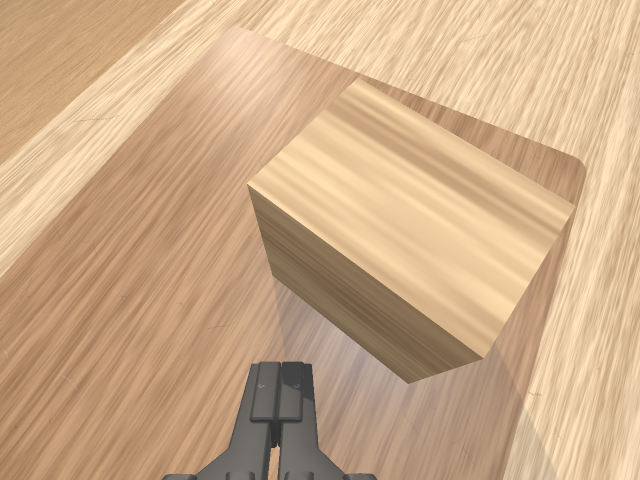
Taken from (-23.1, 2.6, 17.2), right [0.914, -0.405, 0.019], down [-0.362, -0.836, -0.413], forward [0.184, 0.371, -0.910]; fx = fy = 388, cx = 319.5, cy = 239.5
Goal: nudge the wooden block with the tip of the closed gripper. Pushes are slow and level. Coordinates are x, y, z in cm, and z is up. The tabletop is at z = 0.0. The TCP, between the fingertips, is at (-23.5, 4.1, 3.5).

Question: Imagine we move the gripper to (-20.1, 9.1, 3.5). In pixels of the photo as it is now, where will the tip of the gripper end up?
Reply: (315, 218)

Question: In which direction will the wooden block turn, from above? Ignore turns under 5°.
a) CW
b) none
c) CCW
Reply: a

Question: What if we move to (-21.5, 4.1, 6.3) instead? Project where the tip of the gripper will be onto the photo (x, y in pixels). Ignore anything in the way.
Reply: (342, 335)

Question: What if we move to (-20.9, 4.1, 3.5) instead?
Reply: (350, 344)

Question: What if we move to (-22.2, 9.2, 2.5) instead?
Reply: (266, 246)
